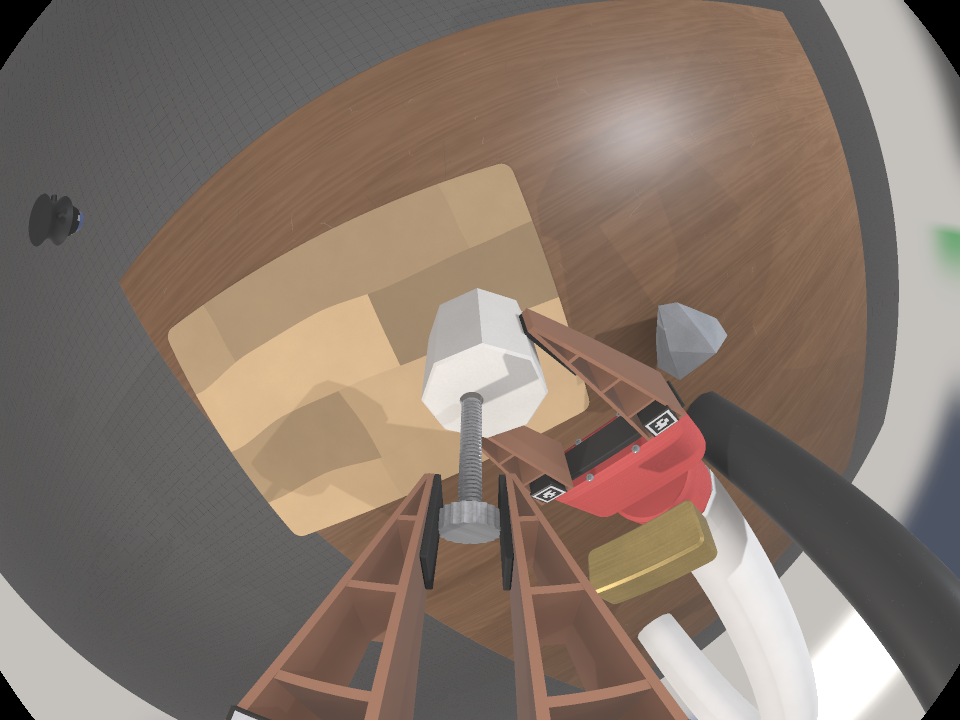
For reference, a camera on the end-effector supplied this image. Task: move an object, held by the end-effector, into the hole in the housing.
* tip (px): (471, 403)
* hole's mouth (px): (471, 400)
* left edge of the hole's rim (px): (459, 401)
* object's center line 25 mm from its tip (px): (470, 457)
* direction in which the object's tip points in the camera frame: [0.00, -0.68, 0.74]
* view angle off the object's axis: 48°
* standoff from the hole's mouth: 1.3 mm
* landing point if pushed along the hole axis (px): (471, 401)
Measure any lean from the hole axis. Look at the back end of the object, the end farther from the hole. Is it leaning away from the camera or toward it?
Away
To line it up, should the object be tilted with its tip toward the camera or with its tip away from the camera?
Tilt it 4° with its tip away from the camera.
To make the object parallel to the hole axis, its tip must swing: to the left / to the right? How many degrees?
3° left
